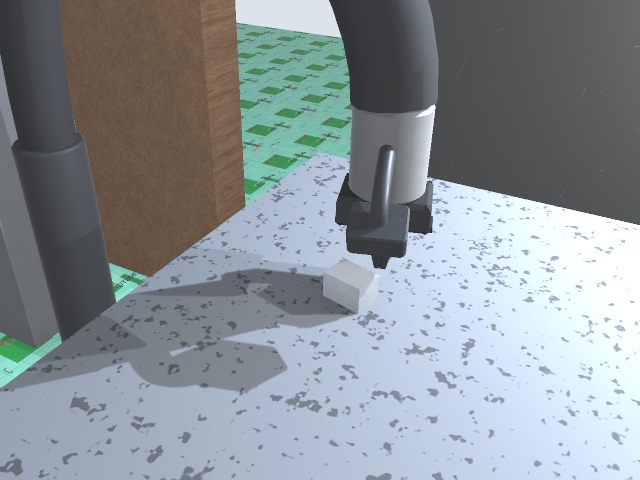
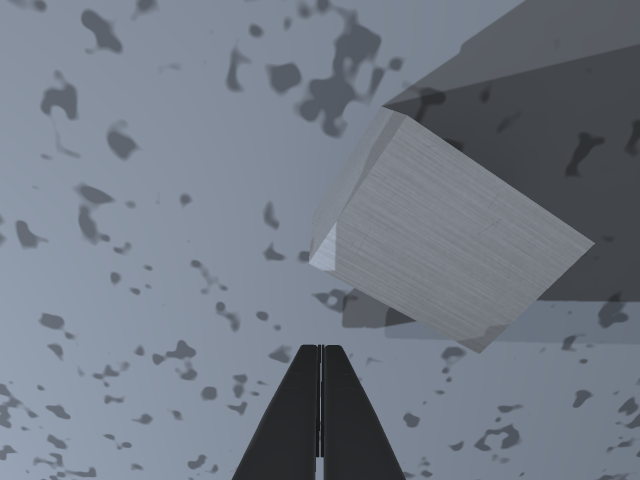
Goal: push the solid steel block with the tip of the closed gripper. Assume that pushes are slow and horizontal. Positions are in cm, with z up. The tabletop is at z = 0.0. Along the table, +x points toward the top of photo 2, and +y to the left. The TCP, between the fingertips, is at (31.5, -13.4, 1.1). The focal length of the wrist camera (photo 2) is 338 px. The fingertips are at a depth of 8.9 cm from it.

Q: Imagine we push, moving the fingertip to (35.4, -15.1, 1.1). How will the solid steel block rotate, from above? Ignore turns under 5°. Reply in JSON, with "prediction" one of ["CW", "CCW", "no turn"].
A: {"prediction": "CW"}
